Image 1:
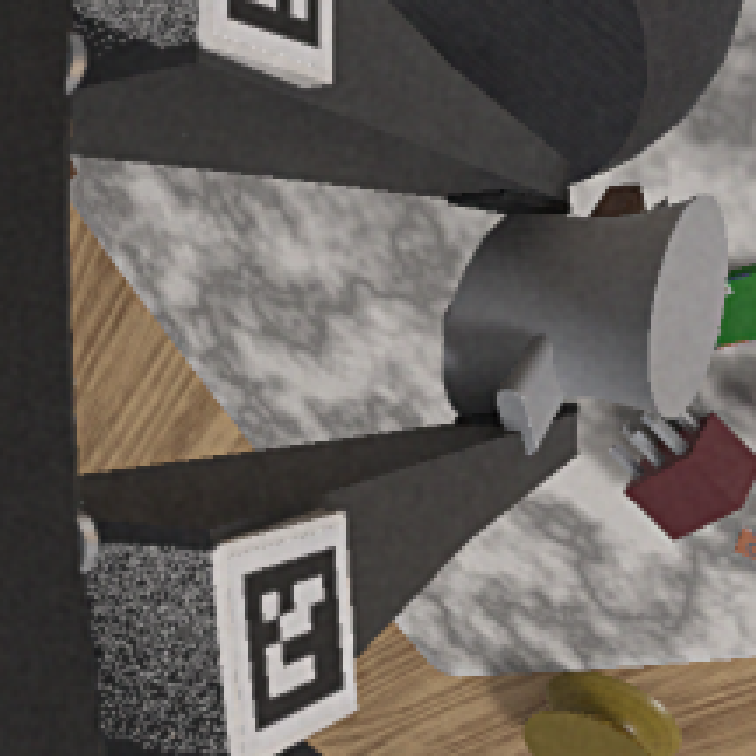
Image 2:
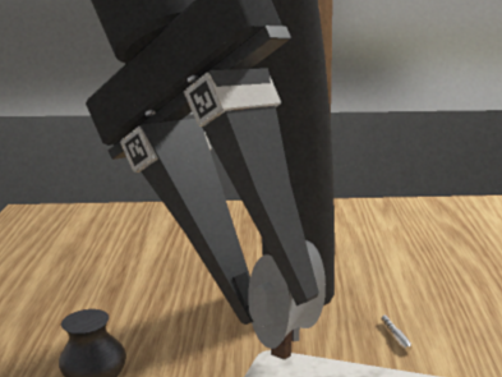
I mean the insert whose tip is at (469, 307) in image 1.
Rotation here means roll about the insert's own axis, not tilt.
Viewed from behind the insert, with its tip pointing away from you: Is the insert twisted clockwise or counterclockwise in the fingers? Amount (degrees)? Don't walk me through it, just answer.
31° counterclockwise
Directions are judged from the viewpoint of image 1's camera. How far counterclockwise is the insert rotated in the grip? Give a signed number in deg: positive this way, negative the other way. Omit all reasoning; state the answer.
31
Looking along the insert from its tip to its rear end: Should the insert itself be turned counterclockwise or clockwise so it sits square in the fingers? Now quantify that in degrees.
31° counterclockwise
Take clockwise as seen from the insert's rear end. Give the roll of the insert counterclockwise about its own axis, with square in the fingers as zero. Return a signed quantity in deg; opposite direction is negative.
31
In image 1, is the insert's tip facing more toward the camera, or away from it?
away
